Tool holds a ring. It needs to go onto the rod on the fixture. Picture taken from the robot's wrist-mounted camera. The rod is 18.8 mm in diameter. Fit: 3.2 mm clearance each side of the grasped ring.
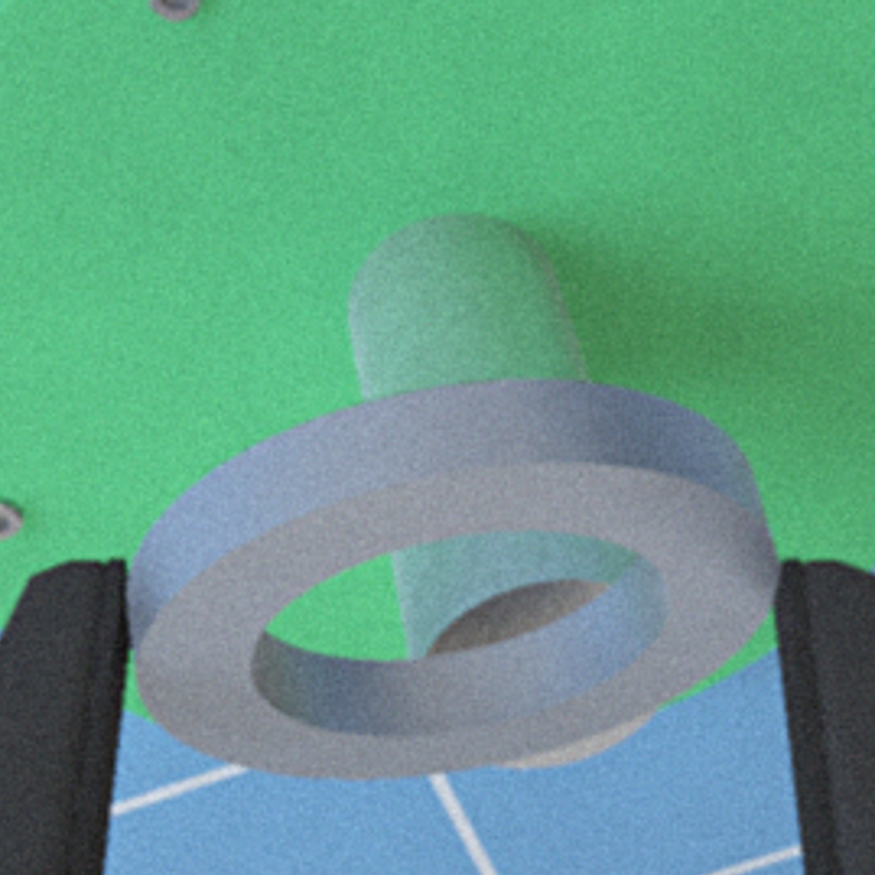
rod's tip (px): (547,678)
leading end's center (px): (446,561)
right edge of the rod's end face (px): (676,648)
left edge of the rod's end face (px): (418,708)
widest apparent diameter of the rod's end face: 264 px
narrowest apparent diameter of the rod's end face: 182 px
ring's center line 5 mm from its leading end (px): (460,633)
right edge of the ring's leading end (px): (756,494)
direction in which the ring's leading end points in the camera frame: [-0.17, -0.85, 0.49]
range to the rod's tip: 13.9 cm
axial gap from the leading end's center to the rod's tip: 8.2 mm
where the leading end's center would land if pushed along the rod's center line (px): (428,476)
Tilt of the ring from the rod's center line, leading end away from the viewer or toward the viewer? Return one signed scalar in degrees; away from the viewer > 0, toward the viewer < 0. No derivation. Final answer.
-19
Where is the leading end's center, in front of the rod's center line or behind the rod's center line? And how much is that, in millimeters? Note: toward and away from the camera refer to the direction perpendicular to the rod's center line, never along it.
20.7 mm in front
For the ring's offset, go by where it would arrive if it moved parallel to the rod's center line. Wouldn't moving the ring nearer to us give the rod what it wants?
No
